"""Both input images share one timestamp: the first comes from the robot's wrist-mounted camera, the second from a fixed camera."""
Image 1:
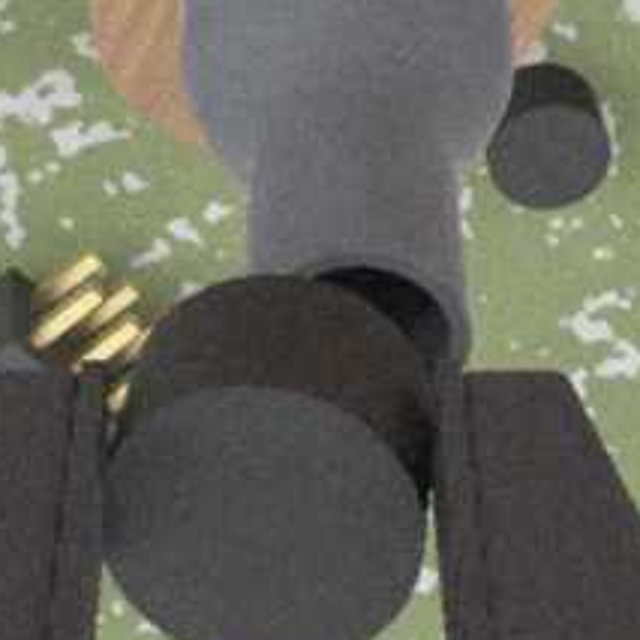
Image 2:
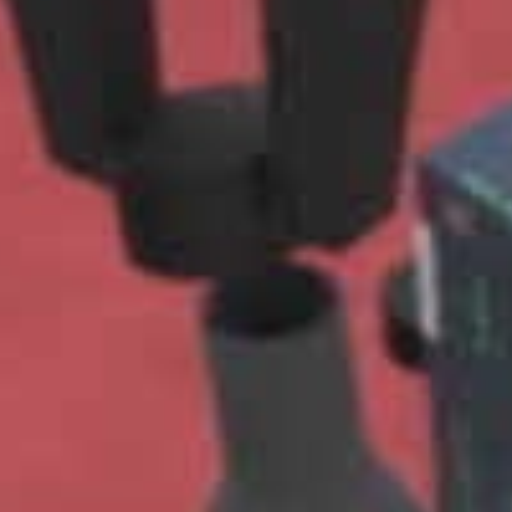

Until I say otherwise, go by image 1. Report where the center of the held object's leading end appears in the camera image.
[281, 406]
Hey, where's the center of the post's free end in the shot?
[358, 342]
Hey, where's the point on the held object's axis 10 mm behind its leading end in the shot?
[261, 517]
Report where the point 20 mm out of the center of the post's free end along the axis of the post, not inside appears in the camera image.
[367, 594]
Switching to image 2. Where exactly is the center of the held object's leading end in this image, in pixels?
[222, 237]
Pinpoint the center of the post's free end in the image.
[270, 302]
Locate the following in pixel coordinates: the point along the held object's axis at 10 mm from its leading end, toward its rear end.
[202, 137]
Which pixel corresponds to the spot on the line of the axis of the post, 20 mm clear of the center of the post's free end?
[239, 117]
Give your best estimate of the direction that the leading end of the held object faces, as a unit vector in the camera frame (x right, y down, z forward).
[0.16, 0.87, 0.47]
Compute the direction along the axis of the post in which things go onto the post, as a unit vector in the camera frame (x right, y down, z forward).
[0.13, 0.80, 0.59]
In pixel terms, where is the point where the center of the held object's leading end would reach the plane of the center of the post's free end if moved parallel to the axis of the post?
[231, 289]
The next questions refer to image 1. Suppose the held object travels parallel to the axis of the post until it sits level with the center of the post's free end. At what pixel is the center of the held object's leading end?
[282, 340]
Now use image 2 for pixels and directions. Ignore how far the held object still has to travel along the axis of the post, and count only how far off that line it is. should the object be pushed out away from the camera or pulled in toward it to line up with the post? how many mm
pulled in toward the camera, 3.1 mm
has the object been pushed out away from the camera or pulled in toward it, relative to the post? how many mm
pushed out away from the camera, 3.1 mm
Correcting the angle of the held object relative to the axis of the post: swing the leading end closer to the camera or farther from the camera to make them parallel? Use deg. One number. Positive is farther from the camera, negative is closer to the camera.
8
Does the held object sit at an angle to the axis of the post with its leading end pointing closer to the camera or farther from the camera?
closer
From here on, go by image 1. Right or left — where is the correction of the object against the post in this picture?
Right
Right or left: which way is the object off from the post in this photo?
It's off to the left.
